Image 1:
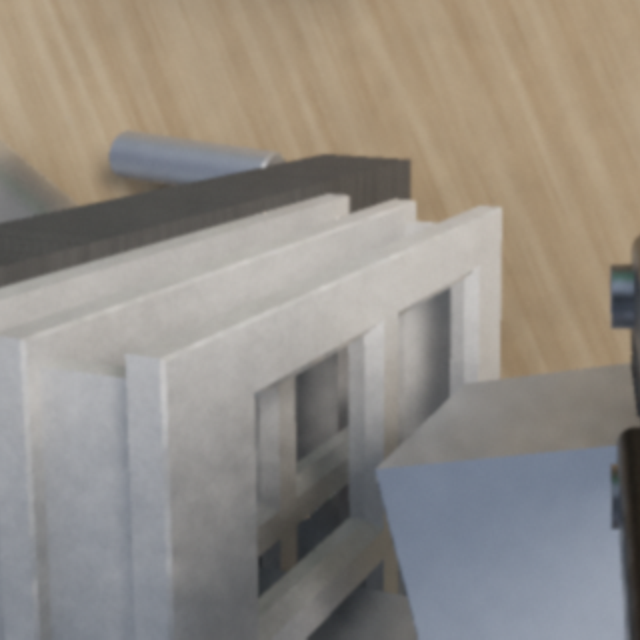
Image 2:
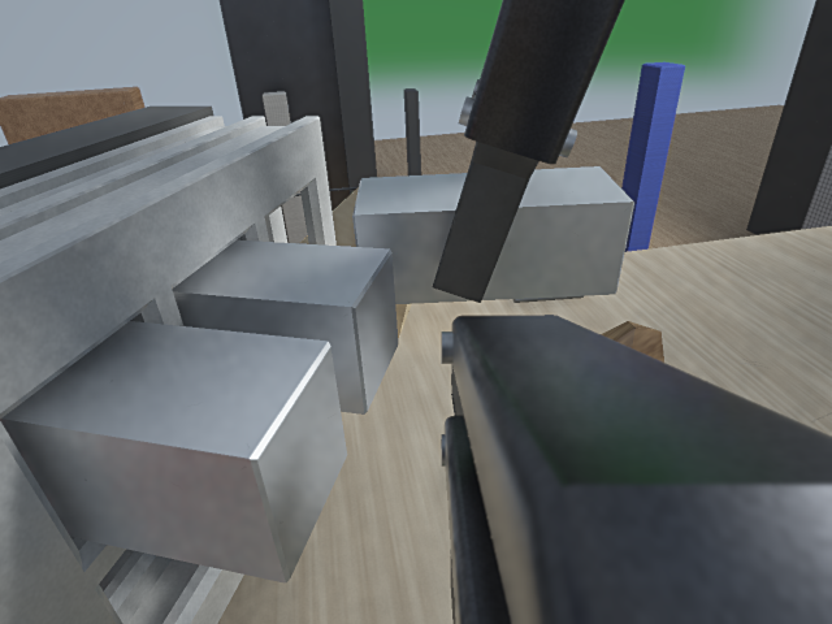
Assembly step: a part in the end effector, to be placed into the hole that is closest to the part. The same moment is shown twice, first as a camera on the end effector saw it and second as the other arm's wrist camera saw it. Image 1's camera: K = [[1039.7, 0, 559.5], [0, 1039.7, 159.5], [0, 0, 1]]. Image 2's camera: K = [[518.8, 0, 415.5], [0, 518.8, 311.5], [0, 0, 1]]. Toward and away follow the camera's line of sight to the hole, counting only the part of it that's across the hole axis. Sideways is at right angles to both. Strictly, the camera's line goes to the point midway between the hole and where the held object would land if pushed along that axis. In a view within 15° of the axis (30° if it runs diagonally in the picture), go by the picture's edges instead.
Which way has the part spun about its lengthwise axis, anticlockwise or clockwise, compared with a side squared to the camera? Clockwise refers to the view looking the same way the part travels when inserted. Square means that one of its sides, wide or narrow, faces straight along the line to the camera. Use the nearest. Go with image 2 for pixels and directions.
anticlockwise
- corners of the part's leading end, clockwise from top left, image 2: (360, 180), (368, 259), (363, 303), (352, 216)
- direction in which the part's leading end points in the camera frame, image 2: [-1.00, 0.05, 0.01]

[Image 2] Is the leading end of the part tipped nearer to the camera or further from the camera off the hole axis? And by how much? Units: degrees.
13 deg nearer
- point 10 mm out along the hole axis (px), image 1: (396, 481)
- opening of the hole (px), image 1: (327, 469)

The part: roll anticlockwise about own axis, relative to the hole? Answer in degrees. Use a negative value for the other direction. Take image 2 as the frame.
3
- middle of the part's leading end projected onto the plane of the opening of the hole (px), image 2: (296, 236)
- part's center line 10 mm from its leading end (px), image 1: (520, 515)

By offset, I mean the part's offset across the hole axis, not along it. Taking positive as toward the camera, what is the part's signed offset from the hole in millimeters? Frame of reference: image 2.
+3 mm

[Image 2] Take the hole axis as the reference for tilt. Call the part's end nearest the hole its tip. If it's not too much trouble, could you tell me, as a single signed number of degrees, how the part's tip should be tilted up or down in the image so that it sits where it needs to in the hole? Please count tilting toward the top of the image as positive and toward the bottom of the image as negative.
+6°

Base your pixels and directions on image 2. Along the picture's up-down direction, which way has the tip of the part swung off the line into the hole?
Downward
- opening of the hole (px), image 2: (301, 249)
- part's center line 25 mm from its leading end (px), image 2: (455, 236)
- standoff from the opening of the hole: 19 mm
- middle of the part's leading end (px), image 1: (445, 521)

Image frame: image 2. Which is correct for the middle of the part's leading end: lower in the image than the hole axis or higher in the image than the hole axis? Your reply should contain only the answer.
higher
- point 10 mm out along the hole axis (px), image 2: (334, 251)
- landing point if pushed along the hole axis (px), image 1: (308, 496)
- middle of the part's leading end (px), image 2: (361, 240)

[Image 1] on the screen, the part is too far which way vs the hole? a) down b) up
a

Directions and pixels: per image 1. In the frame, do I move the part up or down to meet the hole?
up
